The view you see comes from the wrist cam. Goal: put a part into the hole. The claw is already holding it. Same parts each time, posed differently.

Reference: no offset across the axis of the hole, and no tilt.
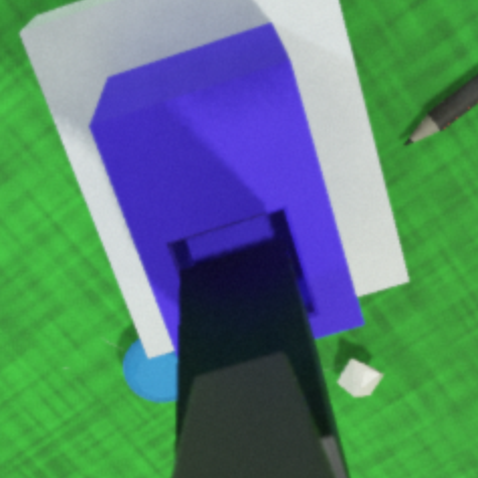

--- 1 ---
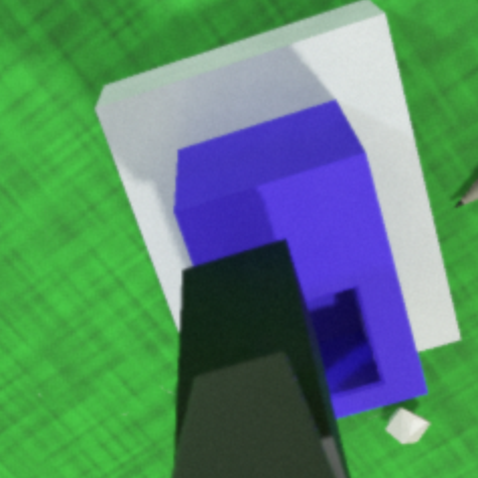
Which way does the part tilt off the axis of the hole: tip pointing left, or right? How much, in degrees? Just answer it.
0 deg
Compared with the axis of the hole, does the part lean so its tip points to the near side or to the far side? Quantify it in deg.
0 deg
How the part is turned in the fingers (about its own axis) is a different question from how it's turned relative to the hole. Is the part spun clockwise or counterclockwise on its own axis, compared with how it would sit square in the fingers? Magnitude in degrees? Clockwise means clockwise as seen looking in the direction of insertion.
0 deg
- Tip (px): (249, 301)
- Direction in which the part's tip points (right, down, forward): [-0.01, -0.44, 0.90]

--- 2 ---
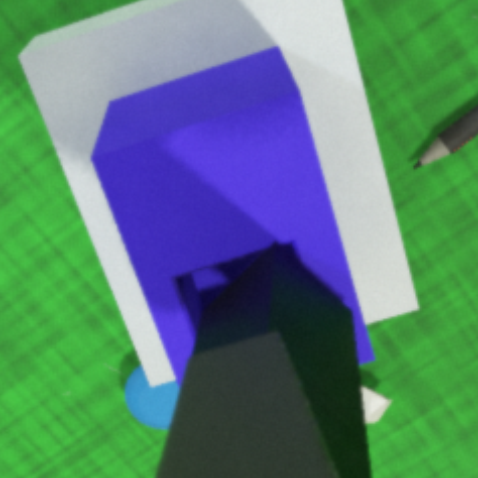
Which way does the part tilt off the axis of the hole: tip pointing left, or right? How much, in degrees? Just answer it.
Right, 6 deg
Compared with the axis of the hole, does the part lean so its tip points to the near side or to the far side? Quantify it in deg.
Far side, 3 deg
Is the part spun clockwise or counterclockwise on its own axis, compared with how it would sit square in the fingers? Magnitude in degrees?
Counterclockwise, 30 deg
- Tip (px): (276, 311)
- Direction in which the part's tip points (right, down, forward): [0.09, -0.40, 0.91]
